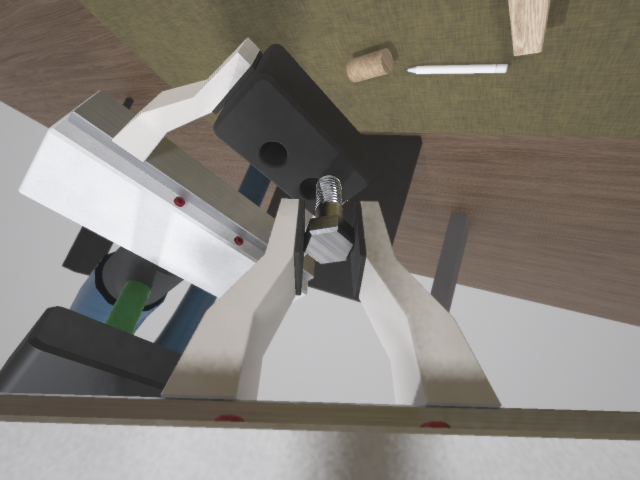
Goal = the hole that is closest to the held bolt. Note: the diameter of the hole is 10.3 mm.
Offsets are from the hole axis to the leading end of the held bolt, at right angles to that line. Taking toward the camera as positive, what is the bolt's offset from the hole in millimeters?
2 mm
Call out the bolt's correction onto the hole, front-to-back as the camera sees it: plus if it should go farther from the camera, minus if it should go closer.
+2 mm
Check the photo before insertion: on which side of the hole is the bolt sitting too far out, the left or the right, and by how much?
The right, 7 mm
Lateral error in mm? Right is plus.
7 mm
